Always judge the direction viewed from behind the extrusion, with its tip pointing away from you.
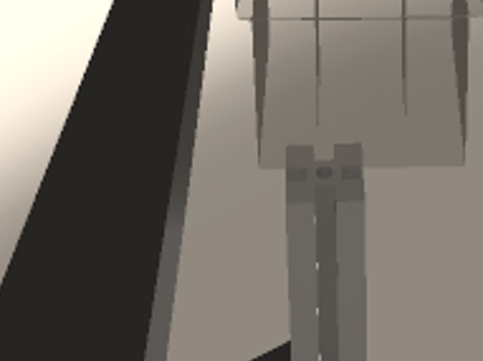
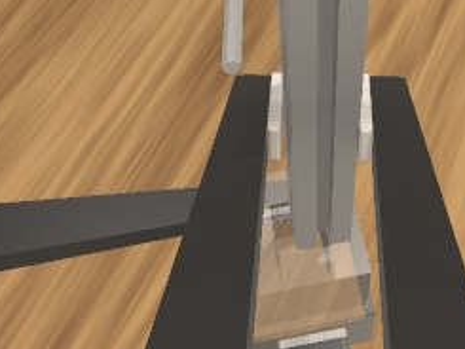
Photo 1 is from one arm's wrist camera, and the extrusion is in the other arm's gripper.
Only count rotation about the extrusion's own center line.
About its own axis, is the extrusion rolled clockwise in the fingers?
no
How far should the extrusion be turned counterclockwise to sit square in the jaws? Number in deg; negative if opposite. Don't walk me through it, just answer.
-10
